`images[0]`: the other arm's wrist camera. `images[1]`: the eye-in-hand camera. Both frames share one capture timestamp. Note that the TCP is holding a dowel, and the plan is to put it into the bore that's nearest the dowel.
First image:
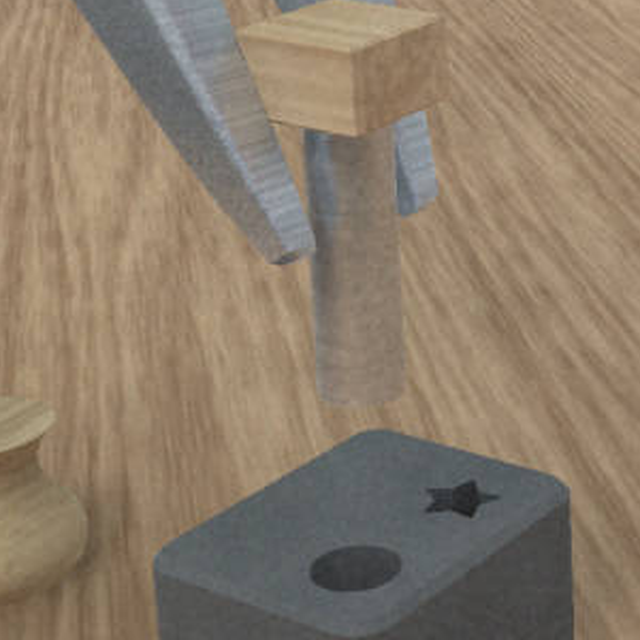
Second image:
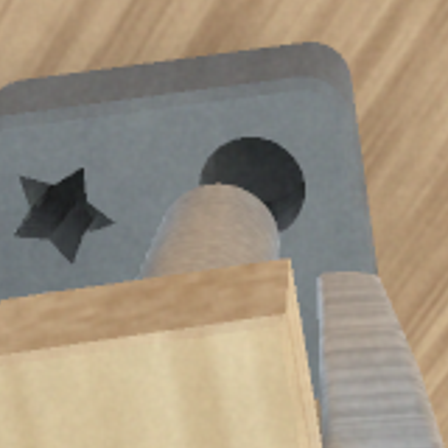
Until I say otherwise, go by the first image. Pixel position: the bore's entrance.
(355, 568)

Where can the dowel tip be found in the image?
(361, 388)

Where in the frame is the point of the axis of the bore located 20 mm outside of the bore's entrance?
(348, 433)

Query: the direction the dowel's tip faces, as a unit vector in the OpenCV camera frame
[0.02, 0.97, 0.25]

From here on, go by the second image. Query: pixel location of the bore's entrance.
(252, 189)

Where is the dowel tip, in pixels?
(219, 242)

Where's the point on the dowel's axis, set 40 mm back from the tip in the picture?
(173, 410)

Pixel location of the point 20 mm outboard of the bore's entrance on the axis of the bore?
(237, 240)

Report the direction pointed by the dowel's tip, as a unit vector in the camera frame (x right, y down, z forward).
[-0.05, -0.33, 0.94]

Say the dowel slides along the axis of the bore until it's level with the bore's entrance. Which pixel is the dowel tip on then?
(242, 173)

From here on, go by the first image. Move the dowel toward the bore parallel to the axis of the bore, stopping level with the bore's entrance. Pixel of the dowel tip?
(371, 569)

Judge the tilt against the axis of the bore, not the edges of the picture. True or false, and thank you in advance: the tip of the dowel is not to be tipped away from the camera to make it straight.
True

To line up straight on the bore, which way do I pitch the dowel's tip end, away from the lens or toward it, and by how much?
Toward the lens, 2°

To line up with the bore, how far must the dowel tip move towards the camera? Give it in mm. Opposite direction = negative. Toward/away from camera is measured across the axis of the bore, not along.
-1

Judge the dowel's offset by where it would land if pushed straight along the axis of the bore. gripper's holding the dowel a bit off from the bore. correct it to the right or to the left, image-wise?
to the left

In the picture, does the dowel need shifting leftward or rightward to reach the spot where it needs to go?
It needs shifting leftward.
